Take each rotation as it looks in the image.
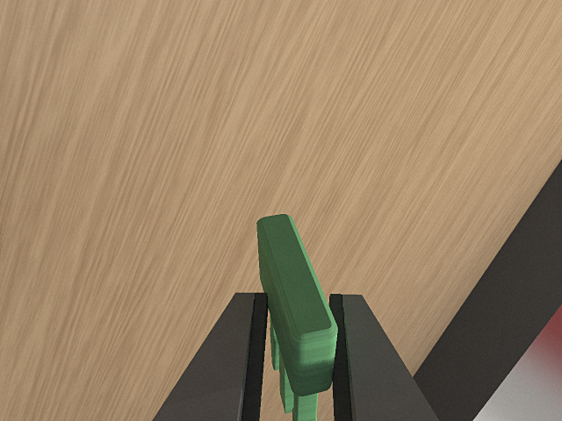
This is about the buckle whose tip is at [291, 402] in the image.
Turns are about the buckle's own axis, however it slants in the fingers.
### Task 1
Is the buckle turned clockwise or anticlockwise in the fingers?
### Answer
anticlockwise

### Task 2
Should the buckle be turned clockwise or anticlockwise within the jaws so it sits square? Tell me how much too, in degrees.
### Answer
16.0° clockwise
